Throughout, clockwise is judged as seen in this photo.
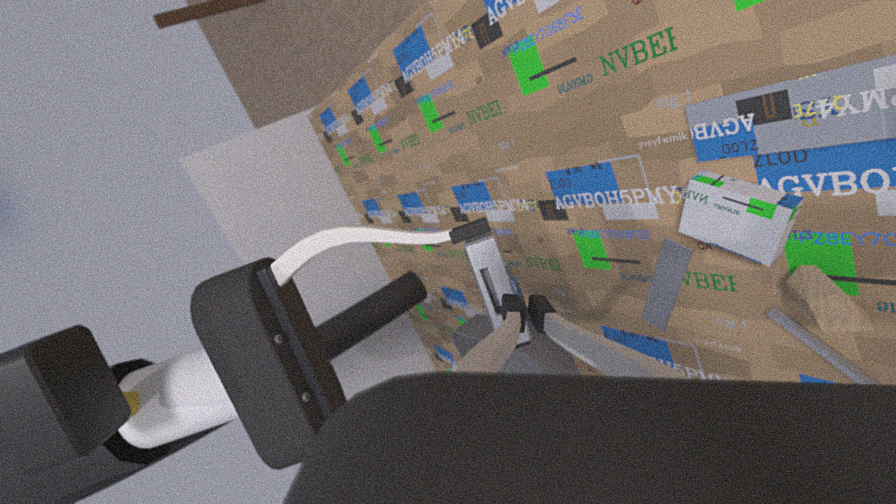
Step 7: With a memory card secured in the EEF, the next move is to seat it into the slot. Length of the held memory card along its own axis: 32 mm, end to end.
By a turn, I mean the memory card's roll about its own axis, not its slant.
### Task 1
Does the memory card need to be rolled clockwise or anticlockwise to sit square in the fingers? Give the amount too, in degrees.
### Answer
clockwise, 21°
